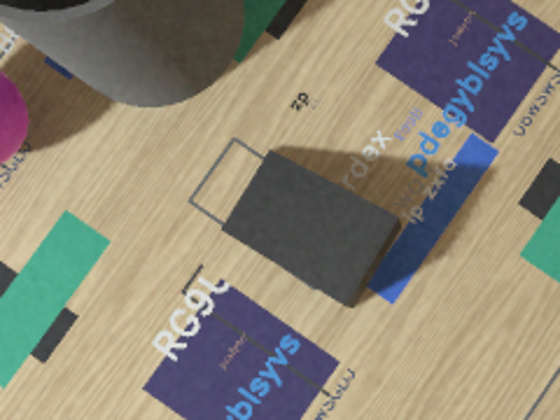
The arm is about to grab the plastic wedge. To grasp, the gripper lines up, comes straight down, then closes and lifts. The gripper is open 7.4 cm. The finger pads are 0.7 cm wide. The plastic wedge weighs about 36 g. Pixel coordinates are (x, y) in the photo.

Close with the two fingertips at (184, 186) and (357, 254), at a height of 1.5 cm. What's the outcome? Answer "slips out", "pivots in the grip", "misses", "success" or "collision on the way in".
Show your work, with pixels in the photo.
Way in: a finger hits the plastic wedge at (362, 261).
Answer: collision on the way in
